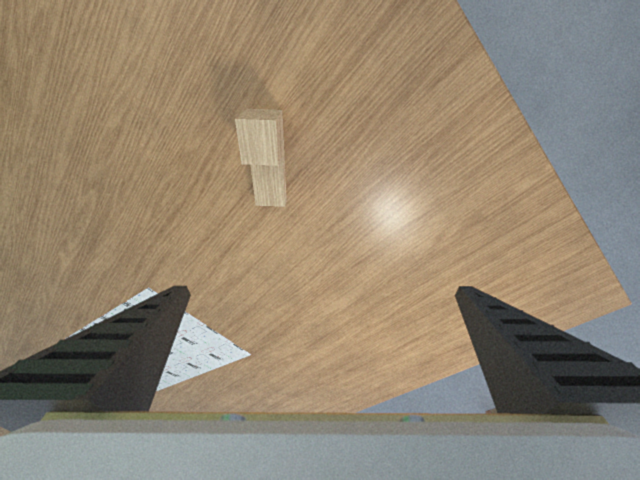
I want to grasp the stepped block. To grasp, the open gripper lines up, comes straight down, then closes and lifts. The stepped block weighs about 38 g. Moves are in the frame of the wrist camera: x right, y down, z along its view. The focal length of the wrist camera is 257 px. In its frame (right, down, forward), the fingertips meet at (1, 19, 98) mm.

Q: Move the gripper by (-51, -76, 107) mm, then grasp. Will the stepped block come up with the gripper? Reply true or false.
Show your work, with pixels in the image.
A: Open fingertips: (193, 168) and (321, 168)
Their height above the table: 48 mm
Way in: clear.
Between the pads: nothing. They close 9 mm short of it.
Answer: false
